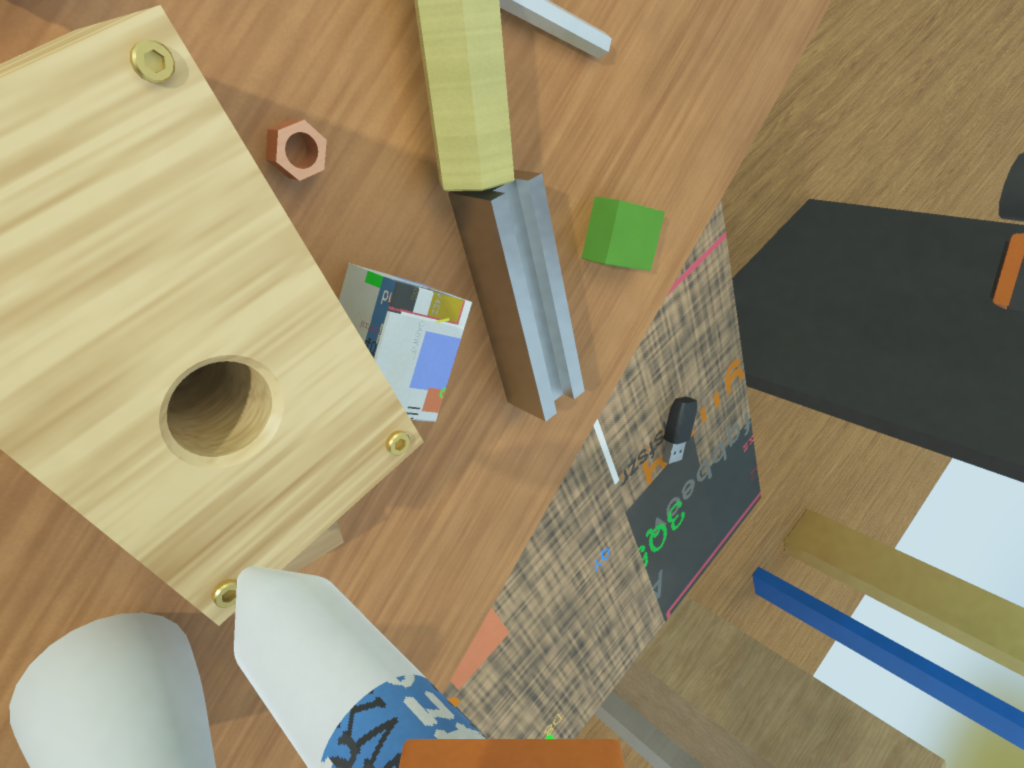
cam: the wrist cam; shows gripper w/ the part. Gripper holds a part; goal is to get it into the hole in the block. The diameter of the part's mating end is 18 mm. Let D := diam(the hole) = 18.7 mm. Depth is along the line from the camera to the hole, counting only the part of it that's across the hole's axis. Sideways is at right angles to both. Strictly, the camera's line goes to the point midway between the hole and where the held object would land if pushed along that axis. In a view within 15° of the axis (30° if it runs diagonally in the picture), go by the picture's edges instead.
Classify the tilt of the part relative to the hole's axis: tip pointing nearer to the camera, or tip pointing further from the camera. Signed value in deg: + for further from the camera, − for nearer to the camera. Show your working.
Tip at [249, 577]
30 mm back along its center line: [332, 677]
If it were straight, that would be at [328, 682]
The difference has a component of 1.3 px nearer to the camera
At about 4.4 px/mm, that's 1.3 / 4.4 = 0.3 mm
Its rear end leans asin(0.3 / 30) = 1° that way, so its tip points further from the camera
Final answer: 1

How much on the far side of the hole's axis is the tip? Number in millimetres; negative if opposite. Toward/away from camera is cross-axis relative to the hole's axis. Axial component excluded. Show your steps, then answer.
Tip at [249, 577], hole at [225, 412]
Gap along the axis ≈ 14.1 mm
Pushed straight in, it lands at [221, 540]
Its miss has a component of 99.3 px further from the camera
Scale that way ≈ 4.56 px/mm
Offset = 99.3 / 4.56 = 21.8 mm
Final answer: 21.8

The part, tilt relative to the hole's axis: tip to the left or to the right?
Left

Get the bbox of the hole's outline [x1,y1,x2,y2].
[169, 363, 275, 460]

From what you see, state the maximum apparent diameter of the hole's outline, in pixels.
110

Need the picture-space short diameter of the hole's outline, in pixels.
92
